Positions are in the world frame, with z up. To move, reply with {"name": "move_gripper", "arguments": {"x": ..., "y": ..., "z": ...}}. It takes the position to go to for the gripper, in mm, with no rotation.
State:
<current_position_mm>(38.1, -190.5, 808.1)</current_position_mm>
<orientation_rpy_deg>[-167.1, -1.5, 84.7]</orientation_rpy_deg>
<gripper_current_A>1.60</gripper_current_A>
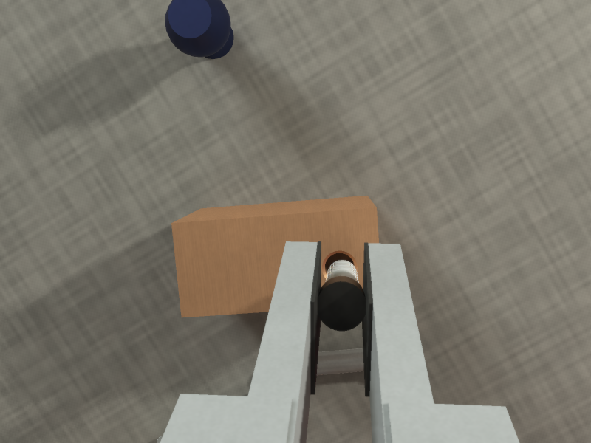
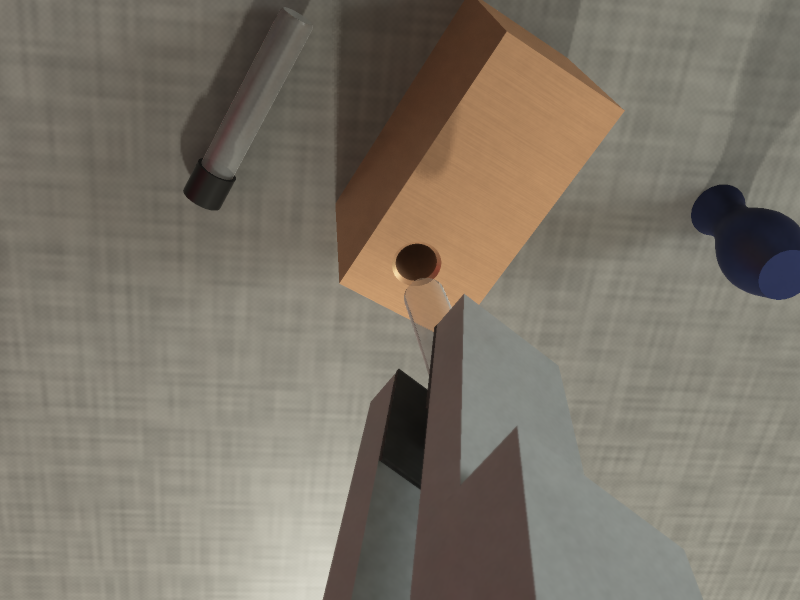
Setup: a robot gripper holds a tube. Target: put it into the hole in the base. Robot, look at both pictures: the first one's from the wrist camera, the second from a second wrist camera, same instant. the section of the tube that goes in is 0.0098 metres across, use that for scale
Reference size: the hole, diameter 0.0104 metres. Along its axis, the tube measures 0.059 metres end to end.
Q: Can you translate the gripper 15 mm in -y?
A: {"name": "move_gripper", "arguments": {"x": 38.1, "y": -205.5, "z": 808.1}}
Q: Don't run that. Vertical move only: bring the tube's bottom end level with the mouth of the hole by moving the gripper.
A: {"name": "move_gripper", "arguments": {"x": 38.1, "y": -190.5, "z": 793.9}}
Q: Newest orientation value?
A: [-167.1, -1.5, 84.7]
